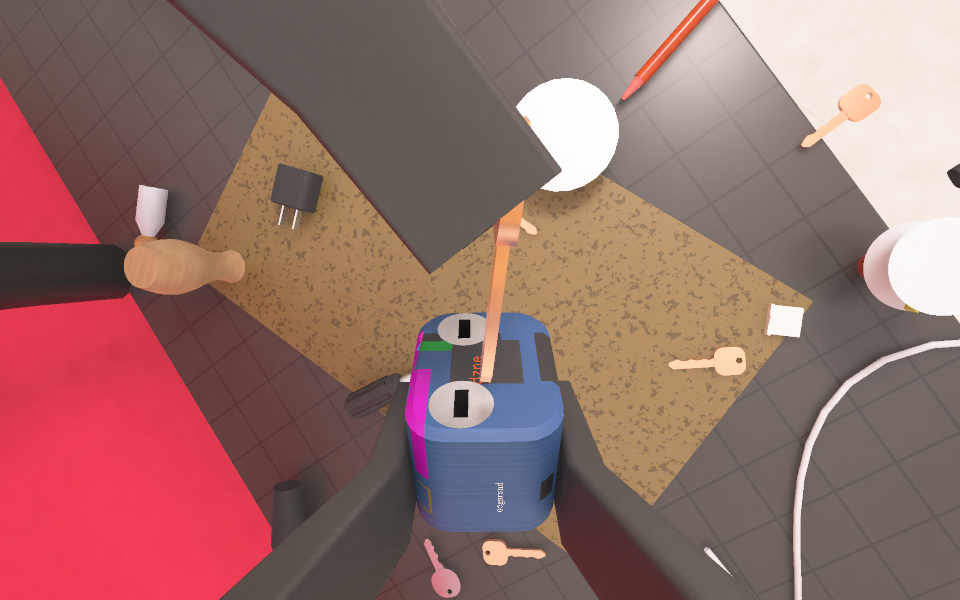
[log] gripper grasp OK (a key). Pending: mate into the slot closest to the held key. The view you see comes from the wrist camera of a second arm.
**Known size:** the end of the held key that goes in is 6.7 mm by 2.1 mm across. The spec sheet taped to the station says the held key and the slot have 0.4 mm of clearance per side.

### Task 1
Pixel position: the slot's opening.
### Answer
(461, 403)
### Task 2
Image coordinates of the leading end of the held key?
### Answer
(484, 378)
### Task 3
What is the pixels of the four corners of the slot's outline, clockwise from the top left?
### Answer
(454, 389), (468, 389), (468, 417), (453, 417)
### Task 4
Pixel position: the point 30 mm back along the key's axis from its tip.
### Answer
(503, 231)
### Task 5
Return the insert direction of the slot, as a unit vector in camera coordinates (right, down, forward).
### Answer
[0.01, 0.84, 0.55]
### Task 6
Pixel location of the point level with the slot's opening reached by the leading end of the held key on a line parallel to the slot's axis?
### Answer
(484, 394)
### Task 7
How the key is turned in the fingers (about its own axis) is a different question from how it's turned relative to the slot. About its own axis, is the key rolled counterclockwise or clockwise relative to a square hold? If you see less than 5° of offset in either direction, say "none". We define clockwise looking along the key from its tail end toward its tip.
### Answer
counterclockwise
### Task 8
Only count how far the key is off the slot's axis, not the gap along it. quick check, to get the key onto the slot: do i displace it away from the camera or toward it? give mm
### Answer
toward the camera, 2 mm
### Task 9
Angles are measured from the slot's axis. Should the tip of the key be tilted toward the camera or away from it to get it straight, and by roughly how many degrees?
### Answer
Away from the camera, 7°
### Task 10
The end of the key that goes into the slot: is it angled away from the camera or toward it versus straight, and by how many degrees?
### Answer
Toward the camera, 7°
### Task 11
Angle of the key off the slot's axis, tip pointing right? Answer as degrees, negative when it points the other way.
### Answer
-7
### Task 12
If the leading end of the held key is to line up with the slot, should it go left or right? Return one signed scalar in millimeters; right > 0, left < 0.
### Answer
-5
